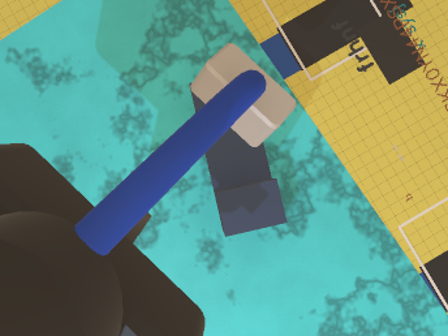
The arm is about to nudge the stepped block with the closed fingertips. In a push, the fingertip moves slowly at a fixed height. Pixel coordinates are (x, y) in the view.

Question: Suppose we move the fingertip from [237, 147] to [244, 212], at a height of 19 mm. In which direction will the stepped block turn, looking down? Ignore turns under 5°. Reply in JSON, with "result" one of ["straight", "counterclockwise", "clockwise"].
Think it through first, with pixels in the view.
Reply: In the view, it goes mostly down.
The center of mass is at [239, 168].
The push's line passes through the center of mass.
Pushing down, through the center of mass, slides it with almost no turn.
Answer: {"result": "straight"}
